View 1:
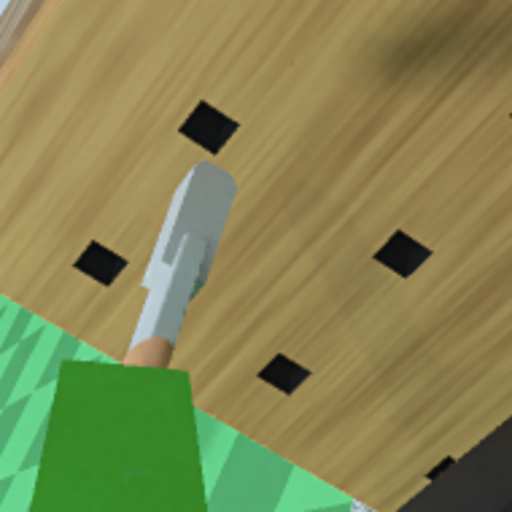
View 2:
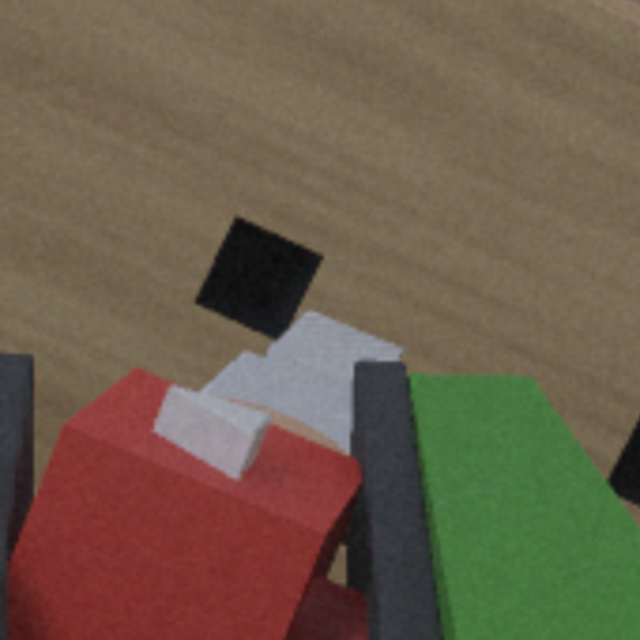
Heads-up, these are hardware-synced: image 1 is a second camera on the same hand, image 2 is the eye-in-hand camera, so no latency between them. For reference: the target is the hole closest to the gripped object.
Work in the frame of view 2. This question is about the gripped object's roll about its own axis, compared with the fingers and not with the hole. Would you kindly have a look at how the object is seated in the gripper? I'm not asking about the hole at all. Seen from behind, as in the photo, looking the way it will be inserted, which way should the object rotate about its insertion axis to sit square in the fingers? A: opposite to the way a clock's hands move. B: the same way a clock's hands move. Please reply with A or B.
A
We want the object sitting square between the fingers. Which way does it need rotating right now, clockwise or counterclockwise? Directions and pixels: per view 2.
It needs rotating counterclockwise, by 20.2°.
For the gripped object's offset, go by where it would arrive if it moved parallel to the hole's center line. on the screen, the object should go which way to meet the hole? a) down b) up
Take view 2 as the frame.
b
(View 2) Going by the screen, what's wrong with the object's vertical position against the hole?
It's low
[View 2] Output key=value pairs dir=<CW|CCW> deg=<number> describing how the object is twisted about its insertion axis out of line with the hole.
dir=CCW deg=4.6
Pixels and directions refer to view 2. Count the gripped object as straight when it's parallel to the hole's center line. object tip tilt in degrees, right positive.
13.6
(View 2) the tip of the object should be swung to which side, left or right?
left
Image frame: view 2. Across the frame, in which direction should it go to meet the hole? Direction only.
left
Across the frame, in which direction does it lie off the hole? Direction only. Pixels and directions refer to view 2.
right
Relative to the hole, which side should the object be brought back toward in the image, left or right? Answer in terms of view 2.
Left
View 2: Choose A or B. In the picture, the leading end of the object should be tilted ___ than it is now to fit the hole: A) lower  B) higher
B
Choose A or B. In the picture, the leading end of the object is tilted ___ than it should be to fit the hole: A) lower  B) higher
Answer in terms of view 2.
A
